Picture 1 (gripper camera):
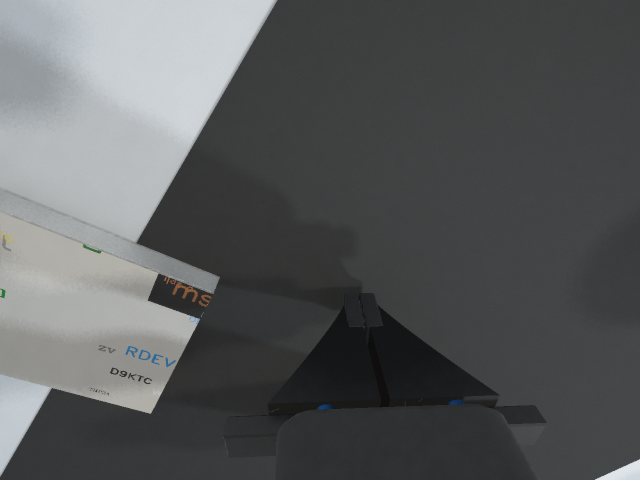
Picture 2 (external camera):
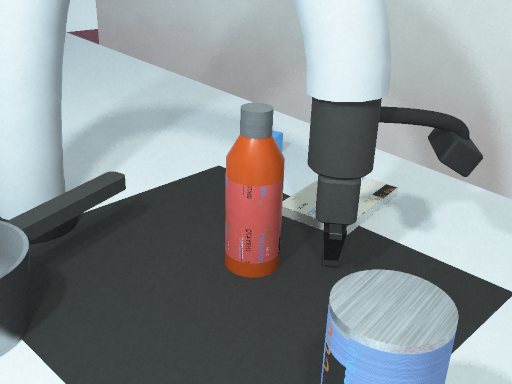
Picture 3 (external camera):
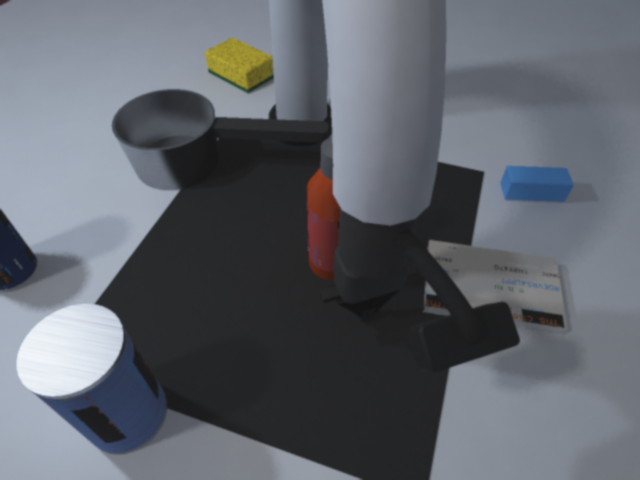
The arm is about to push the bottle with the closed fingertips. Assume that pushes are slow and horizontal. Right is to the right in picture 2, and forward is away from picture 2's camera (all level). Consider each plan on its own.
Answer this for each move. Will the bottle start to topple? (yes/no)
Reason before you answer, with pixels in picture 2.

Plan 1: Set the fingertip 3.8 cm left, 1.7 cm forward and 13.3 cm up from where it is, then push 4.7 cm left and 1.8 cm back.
Center of mass: (253, 201)
Path: (297, 121) to (244, 127)
The push is 13.8 cm up, and the edge of the base is 2.6 cm past the center of mass.
Tipping takes table friction over about 0.2, and most tables have more.
Answer: yes

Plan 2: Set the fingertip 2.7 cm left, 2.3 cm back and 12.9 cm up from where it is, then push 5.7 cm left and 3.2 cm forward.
Center of mass: (253, 201)
Path: (314, 142) to (245, 127)
The push is 13.4 cm up, and the edge of the base is 2.6 cm past the center of mass.
Tipping takes table friction over about 0.2, and most tables have more.
Answer: yes
